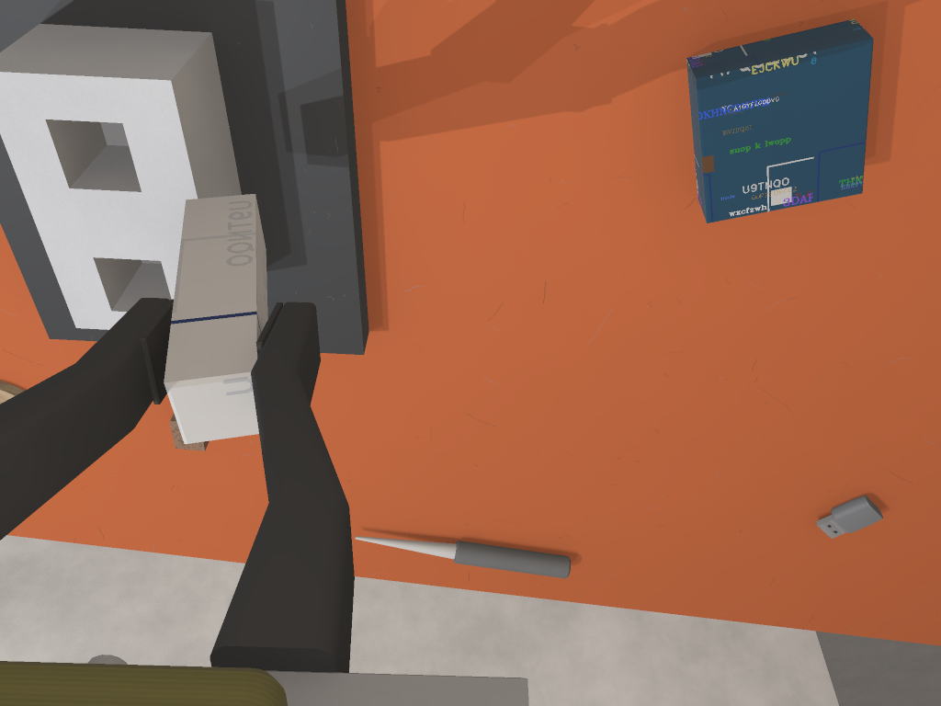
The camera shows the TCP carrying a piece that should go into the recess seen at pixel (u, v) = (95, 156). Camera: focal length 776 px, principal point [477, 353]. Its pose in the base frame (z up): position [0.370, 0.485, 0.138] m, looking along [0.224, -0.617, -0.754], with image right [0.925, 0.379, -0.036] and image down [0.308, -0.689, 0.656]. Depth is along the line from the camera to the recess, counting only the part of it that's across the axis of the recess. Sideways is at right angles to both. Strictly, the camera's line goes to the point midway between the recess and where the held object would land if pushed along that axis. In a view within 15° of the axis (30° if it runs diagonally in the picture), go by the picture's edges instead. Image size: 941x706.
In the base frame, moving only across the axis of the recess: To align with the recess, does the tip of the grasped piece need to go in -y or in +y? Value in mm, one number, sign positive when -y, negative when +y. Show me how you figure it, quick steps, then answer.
Move right ≈ -37.7 mm, along [0.95, -0.32, 0.00]
Move away from the camera ≈ 9.0 mm, along [-0.32, -0.95, 0.00]
y: -37.7 × -0.32 + 9.0 × -0.95 = 3.5 mm
=> -3.5

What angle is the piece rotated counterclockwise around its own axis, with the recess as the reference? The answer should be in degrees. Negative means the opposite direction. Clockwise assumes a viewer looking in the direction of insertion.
1

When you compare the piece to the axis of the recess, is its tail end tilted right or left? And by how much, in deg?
right, 11°

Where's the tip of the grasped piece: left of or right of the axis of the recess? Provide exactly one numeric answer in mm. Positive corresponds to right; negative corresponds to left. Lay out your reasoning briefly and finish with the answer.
Tip at [227, 224], recess at [95, 156]
Gap along the axis ≈ 4.2 mm
Pushed straight in, it lands at [231, 216]
Its miss has a component of 146.1 px right
Scale that way ≈ 3.88 px/mm
Offset = 146.1 / 3.88 = 37.7 mm
=> 37.7

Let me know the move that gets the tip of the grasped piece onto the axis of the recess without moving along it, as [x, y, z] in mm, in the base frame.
[-38.6, 3.8, 0.0]

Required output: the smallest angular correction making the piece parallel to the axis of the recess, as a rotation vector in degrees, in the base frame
[5, -14, 0]

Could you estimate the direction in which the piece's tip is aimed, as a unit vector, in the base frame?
[-0.23, -0.09, -0.97]

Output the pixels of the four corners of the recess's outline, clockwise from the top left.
[45, 119], [122, 123], [141, 192], [69, 188]

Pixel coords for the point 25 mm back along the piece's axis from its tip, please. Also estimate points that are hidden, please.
[225, 274]

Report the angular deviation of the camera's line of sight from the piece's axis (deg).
31°

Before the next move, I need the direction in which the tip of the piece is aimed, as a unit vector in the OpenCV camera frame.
[-0.21, -0.65, 0.73]

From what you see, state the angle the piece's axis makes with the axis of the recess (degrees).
14°
